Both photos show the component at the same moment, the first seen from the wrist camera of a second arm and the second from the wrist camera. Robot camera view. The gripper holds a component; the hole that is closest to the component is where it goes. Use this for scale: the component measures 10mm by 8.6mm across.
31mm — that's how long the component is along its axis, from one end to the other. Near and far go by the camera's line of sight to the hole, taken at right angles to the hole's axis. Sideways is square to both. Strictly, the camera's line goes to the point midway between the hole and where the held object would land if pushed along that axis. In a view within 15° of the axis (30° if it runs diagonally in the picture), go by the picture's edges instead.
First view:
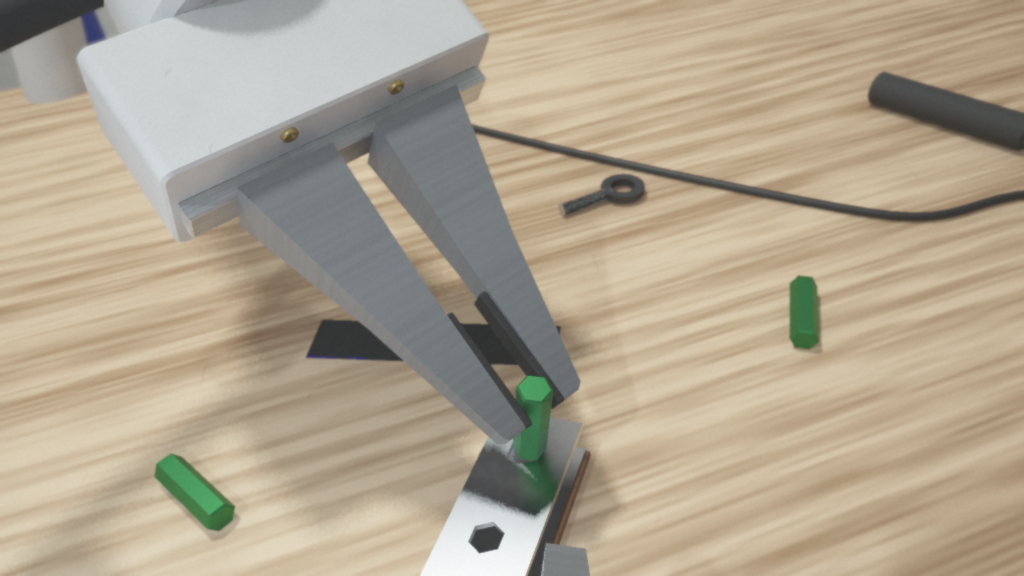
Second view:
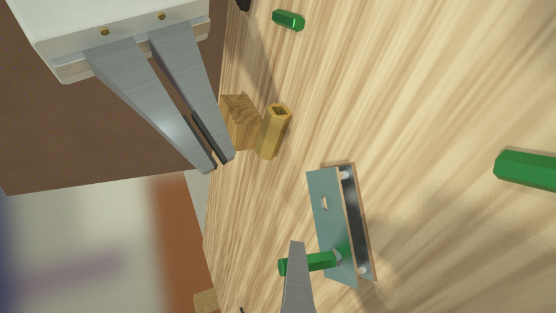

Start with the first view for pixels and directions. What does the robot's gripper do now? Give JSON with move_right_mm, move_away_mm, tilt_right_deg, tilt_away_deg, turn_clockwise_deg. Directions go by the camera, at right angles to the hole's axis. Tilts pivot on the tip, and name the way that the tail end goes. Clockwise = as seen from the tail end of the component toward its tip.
{"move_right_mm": -1.7, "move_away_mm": 0.3, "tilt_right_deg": -8, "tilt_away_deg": 12, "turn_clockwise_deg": -17}
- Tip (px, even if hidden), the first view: (529, 447)
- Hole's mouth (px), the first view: (524, 450)
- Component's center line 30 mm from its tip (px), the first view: (534, 391)
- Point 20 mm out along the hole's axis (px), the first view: (515, 404)
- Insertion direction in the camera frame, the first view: [0.14, 0.77, 0.62]
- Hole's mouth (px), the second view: (336, 257)
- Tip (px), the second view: (332, 258)
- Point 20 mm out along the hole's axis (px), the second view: (308, 269)
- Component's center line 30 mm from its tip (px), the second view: (282, 267)
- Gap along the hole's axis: 1.1 mm
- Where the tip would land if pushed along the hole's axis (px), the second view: (334, 257)
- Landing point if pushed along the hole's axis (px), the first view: (529, 450)
